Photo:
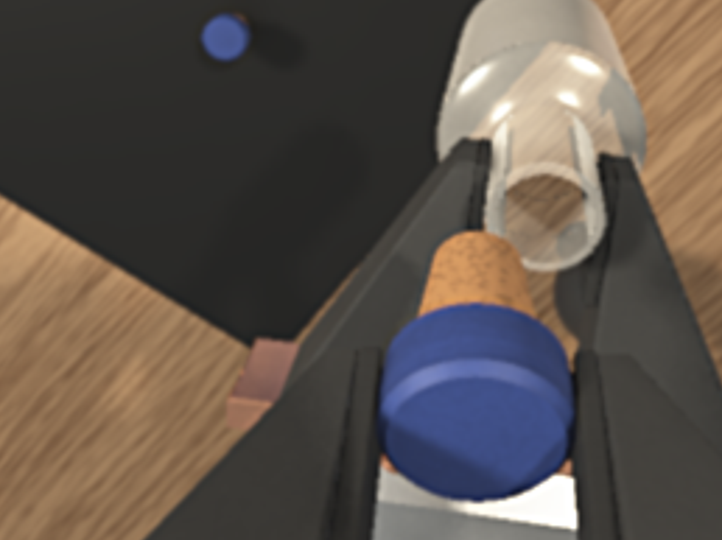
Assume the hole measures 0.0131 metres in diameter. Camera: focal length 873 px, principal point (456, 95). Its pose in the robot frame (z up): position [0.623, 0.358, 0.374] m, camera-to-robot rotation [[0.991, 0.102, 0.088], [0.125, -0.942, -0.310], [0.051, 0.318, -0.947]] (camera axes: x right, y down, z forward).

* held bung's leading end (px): (477, 267)
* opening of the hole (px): (545, 219)
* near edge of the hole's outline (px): (546, 173)
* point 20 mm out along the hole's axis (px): (549, 299)
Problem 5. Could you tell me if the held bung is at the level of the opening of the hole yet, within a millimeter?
no
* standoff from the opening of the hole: 19.1 mm
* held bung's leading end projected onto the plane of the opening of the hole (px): (485, 196)
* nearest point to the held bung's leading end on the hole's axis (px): (549, 294)
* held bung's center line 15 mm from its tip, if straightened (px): (470, 345)
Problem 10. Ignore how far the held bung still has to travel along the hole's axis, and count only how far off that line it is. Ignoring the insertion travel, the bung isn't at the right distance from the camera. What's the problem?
It's too close to the camera.
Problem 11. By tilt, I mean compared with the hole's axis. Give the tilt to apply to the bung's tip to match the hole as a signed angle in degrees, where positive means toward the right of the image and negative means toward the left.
+2°
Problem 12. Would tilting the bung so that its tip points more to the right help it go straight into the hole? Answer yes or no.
yes
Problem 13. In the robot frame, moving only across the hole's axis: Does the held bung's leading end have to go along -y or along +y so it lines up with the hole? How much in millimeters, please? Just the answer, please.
2.0 mm -y
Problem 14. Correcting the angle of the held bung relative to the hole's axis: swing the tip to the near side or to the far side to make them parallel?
far side
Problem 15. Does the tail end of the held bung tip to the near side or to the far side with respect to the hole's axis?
far side
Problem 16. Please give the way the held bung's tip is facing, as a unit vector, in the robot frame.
[0.06, 0.17, -0.98]
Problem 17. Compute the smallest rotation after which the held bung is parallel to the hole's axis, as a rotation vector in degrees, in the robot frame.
[-10, -4, -1]
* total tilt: 10°
